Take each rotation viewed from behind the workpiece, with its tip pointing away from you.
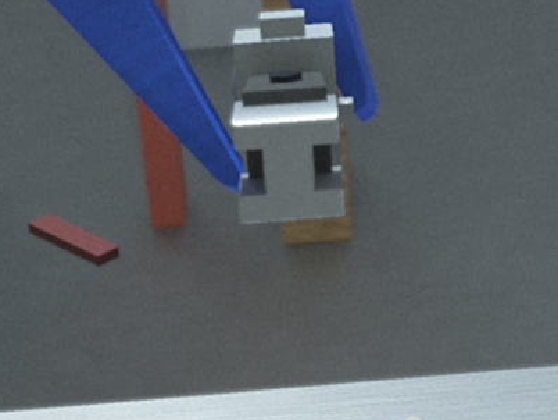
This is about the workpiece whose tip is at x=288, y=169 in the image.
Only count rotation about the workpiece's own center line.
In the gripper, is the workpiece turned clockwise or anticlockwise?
Anticlockwise
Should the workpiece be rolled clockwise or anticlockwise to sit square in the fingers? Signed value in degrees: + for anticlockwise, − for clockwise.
-28.1
